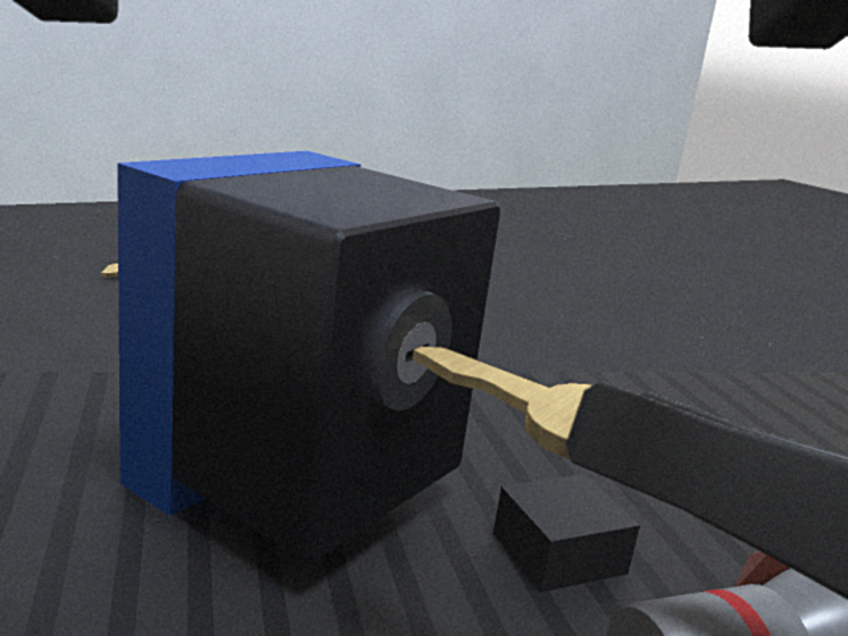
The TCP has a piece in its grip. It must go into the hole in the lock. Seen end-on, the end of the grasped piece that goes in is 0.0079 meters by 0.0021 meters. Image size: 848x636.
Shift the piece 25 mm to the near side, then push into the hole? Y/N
No. That move goes the wrong way. Move the piece 25 mm to the far side. Then slide it straight in.
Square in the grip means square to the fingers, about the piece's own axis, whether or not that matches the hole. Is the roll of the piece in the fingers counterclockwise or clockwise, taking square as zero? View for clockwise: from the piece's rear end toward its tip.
Counterclockwise
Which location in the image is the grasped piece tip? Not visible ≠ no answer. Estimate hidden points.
[417, 353]
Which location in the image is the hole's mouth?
[417, 352]
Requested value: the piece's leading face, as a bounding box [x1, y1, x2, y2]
[412, 346, 421, 360]
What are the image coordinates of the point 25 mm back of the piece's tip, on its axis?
[538, 401]
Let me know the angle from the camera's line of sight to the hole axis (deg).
59°
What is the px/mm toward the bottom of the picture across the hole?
4.6
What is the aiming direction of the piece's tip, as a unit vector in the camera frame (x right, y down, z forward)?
[-0.81, -0.29, 0.51]
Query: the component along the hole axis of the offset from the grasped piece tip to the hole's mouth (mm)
15 mm
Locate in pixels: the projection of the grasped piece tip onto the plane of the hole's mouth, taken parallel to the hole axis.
[355, 329]
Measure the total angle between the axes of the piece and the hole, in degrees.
0°
